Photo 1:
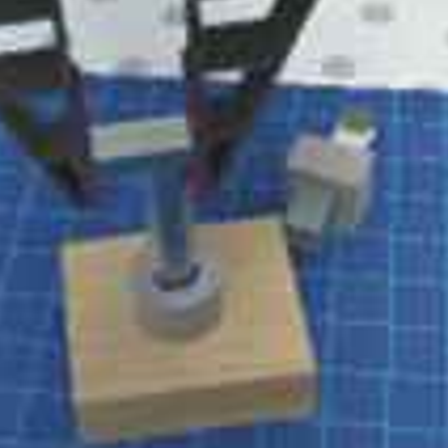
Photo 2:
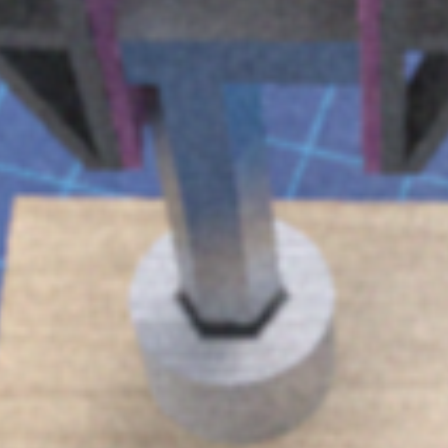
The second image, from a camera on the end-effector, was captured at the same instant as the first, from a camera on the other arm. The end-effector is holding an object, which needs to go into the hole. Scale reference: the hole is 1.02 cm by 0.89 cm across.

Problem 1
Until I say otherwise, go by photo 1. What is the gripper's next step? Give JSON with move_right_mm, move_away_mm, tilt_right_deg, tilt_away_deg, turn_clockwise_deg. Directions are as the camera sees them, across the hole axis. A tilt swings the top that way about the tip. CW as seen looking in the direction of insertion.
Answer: {"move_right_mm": 0.1, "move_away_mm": 0.1, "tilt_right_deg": 0, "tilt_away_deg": 0, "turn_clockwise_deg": 0}
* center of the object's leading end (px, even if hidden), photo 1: [174, 266]
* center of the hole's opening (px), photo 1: [175, 270]
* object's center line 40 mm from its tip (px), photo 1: [161, 128]
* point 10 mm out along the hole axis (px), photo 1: [172, 239]
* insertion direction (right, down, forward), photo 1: [0.09, 0.68, 0.73]
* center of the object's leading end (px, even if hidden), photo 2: [231, 287]
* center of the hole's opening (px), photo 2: [231, 296]
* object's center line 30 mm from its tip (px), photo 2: [198, 74]
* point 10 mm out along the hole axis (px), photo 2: [222, 235]
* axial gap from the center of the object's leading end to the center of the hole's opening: 1.4 mm
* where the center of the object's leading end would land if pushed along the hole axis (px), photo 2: [232, 295]
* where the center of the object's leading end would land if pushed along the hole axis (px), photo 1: [174, 270]
